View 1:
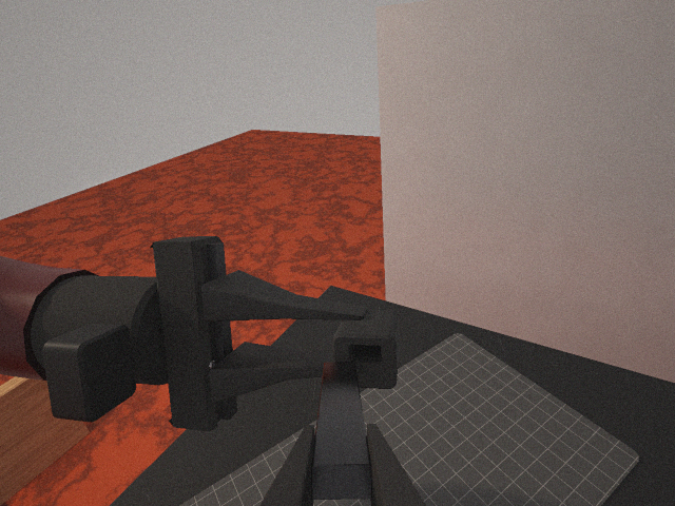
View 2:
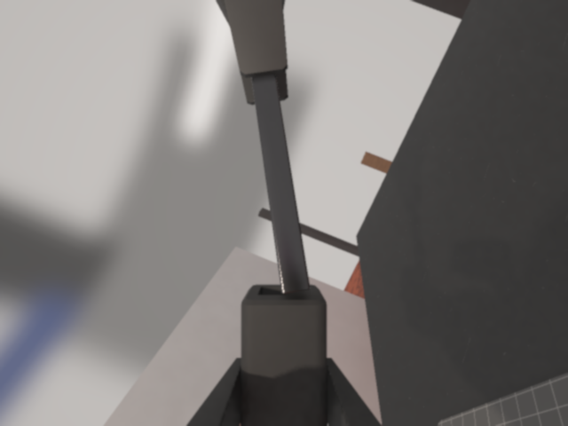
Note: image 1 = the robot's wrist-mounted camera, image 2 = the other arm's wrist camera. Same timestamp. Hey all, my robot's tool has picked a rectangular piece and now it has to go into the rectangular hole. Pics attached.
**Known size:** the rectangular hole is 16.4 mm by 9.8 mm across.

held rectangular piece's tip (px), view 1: [339, 370]
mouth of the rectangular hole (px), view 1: [365, 354]
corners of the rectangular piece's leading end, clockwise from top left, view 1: [323, 361], [355, 361], [355, 379], [324, 380]
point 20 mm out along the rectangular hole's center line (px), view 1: [359, 372]
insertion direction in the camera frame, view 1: [0.19, -0.15, 0.97]
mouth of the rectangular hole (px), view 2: [272, 290]
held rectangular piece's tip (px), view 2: [295, 291]
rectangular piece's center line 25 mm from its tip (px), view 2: [284, 219]
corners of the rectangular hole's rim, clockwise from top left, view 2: [260, 286], [285, 286], [285, 295], [257, 295]
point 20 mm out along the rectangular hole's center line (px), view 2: [272, 237]
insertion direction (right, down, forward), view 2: [0.00, 1.00, -0.05]
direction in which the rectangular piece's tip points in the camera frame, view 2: [0.15, 0.96, -0.24]
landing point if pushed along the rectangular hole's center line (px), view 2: [295, 298]
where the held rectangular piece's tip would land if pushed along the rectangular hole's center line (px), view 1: [340, 368]

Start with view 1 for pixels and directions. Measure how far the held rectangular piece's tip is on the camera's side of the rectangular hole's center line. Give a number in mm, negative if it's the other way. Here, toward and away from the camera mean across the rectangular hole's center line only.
-12.3

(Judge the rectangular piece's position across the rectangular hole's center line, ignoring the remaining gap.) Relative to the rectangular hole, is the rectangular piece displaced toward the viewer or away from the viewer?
Away from the viewer

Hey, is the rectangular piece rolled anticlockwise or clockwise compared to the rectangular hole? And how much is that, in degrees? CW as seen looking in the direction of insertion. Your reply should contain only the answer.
0.4° clockwise

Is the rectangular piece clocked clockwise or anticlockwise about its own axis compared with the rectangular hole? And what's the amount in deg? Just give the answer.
0.4° clockwise

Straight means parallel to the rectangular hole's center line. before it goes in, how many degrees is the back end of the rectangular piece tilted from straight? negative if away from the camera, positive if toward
+11.8°

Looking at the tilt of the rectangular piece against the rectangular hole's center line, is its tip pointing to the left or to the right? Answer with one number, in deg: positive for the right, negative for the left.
-7.4

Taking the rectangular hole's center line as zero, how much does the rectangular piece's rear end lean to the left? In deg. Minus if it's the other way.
-7.4

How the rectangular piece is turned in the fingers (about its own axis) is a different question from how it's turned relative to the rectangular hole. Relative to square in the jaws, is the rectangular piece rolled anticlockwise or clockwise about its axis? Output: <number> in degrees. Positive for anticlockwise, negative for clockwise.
0.0

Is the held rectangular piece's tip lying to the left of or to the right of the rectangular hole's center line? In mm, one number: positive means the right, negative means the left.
-9.2

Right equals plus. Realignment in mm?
9.2 mm
